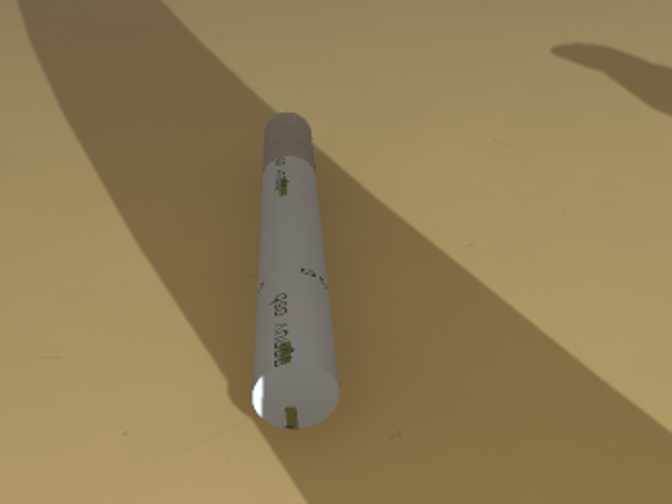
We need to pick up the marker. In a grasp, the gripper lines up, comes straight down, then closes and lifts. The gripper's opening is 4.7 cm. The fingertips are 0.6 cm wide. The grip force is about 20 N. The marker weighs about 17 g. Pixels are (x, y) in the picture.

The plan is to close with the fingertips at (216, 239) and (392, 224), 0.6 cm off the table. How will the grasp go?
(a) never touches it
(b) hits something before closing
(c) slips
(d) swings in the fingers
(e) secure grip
e
